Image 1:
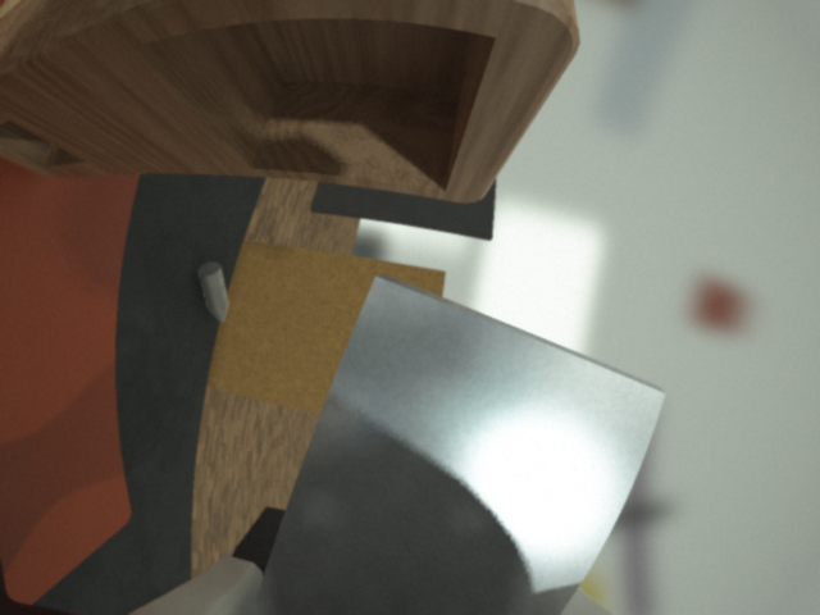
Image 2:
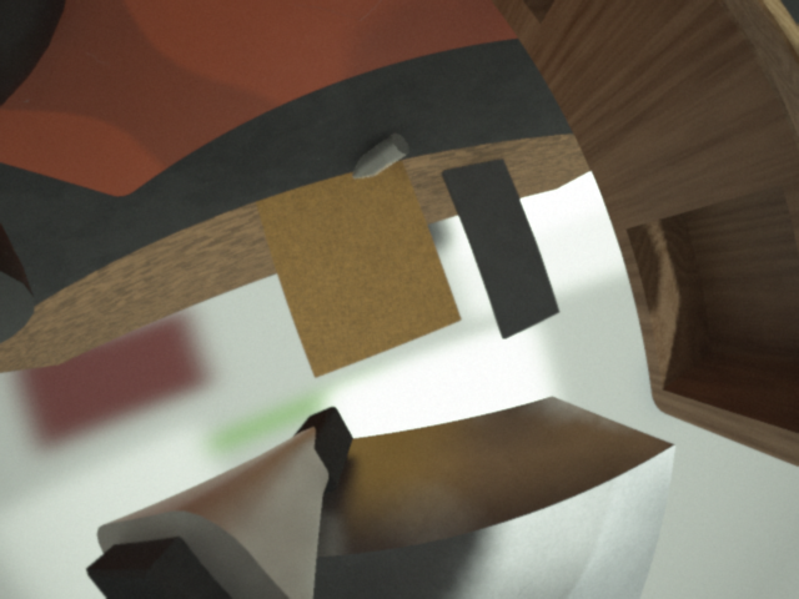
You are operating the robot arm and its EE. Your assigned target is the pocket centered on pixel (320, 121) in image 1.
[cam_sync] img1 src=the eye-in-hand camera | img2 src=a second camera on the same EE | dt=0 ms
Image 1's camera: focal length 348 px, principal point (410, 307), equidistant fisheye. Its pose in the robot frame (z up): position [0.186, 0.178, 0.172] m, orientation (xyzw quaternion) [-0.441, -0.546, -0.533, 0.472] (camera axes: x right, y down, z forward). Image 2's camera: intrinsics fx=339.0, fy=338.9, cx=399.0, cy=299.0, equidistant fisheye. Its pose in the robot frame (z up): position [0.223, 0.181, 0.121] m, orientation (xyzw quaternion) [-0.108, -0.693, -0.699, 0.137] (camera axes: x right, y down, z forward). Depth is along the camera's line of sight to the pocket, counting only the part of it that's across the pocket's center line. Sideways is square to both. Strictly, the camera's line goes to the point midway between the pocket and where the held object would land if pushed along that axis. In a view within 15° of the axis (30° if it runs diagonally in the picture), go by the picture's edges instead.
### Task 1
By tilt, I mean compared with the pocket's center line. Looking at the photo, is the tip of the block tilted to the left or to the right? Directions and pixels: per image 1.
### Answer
To the right.

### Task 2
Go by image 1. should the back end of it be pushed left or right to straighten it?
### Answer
right

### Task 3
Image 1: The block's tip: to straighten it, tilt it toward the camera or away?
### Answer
Toward, by 5°.

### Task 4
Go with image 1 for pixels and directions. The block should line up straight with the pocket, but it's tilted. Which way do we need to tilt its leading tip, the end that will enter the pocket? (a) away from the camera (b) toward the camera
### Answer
b

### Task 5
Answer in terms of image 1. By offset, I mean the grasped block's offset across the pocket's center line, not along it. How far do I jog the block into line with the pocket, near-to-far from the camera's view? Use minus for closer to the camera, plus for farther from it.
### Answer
-17.2 mm

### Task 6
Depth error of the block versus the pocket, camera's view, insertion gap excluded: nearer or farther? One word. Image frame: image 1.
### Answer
farther

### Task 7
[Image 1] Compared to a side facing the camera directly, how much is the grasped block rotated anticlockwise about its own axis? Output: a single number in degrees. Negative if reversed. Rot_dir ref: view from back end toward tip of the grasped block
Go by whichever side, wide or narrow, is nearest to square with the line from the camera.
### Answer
-14

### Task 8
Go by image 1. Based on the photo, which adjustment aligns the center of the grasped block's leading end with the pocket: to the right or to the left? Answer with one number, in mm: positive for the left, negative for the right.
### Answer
41.4
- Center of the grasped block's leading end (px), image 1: (498, 342)
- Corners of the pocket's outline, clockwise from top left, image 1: (135, 45), (496, 37), (445, 191), (251, 168)
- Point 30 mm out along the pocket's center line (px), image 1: (280, 282)
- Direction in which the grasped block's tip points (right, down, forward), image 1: [0.37, -0.92, 0.13]
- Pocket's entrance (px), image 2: (715, 317)
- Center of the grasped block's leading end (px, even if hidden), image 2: (600, 496)
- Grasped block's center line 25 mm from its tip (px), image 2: (522, 528)
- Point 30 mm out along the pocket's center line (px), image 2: (636, 373)
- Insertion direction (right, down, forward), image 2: [0.94, -0.34, 0.04]
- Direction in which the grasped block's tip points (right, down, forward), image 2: [0.98, -0.14, 0.12]
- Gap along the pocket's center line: 34.0 mm
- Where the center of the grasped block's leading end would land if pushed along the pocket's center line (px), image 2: (682, 438)
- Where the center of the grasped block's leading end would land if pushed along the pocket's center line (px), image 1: (517, 192)

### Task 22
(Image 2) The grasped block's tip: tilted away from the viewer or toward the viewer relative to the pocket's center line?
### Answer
Away
